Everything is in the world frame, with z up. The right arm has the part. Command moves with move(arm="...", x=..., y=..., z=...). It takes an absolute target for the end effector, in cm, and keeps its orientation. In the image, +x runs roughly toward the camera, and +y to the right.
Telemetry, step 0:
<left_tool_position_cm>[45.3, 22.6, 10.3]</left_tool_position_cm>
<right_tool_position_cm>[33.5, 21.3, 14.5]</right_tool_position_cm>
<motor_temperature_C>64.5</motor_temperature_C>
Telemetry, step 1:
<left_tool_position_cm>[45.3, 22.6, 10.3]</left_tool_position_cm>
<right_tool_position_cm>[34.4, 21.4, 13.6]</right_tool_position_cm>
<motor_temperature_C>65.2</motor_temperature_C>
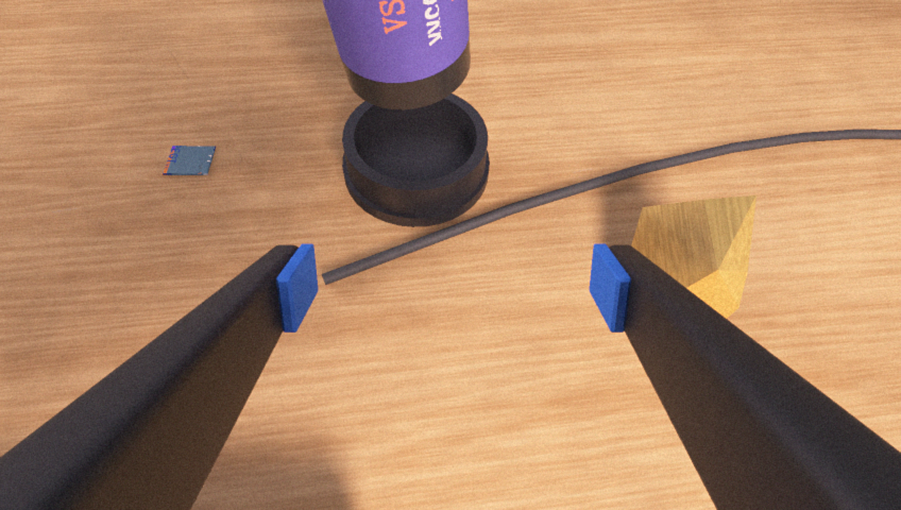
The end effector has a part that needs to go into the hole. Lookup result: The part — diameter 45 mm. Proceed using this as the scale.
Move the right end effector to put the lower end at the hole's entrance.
move(arm="right", x=34.0, y=21.6, z=9.9)
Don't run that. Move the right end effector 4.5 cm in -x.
move(arm="right", x=29.9, y=21.4, z=13.6)
